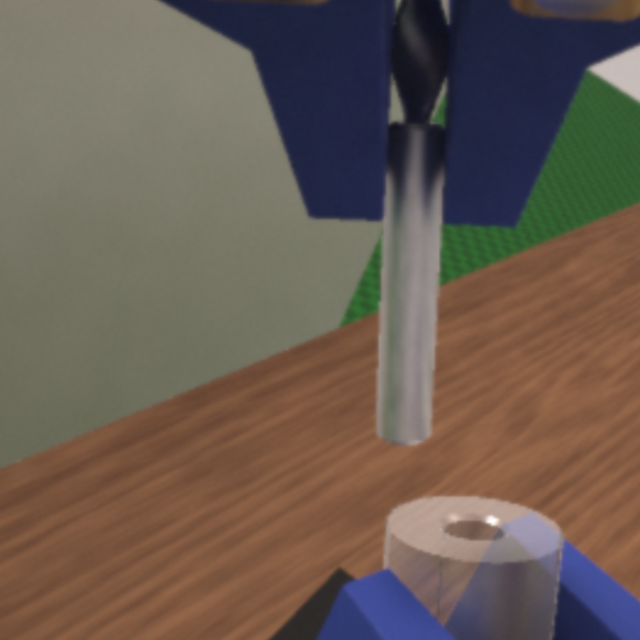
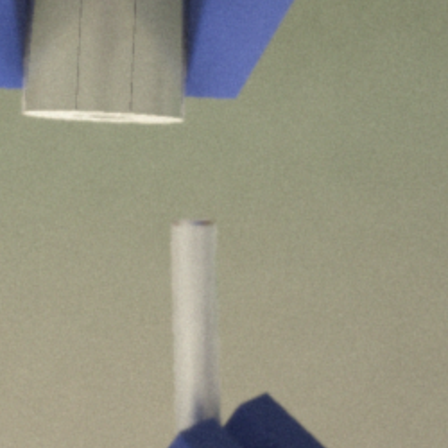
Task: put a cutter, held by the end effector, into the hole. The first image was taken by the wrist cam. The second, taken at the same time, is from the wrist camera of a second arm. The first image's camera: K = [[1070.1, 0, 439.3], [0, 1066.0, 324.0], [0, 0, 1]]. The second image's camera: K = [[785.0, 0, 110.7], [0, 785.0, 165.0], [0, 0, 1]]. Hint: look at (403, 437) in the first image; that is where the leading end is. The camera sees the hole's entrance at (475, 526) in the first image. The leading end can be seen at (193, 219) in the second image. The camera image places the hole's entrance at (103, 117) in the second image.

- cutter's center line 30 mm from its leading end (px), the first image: (419, 49)
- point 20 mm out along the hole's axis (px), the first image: (496, 301)
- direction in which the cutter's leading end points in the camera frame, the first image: [-0.05, 0.97, 0.24]
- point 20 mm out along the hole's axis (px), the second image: (93, 326)
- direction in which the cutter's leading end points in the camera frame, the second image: [-0.02, -1.00, 0.00]
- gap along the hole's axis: 9 mm
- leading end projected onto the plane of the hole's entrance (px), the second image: (198, 122)
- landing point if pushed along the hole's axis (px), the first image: (394, 548)
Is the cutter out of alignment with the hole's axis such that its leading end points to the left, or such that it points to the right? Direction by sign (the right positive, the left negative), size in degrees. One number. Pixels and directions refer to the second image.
-4
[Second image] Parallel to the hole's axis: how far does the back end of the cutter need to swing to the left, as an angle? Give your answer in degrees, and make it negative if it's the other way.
+4
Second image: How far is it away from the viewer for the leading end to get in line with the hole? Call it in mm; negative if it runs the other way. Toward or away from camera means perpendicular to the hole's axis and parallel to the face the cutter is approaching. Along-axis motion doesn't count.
-2
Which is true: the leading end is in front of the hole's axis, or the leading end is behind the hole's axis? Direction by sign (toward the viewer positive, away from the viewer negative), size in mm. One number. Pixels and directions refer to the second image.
-2
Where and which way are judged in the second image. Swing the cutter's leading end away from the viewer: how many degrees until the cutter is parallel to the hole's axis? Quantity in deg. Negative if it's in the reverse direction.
-1
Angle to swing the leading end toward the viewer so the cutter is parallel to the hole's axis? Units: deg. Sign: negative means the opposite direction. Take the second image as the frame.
+1
